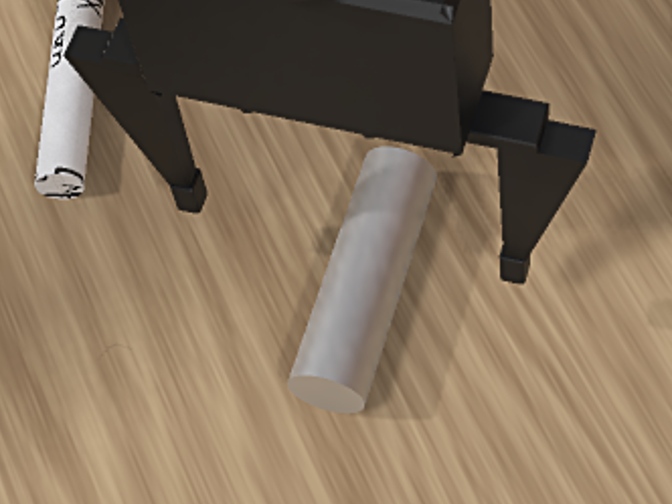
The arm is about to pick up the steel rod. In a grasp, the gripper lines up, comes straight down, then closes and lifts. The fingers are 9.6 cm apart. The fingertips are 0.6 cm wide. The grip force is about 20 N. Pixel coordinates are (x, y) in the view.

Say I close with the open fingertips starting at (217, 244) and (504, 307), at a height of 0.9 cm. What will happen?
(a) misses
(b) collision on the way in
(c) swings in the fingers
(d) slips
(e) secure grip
e
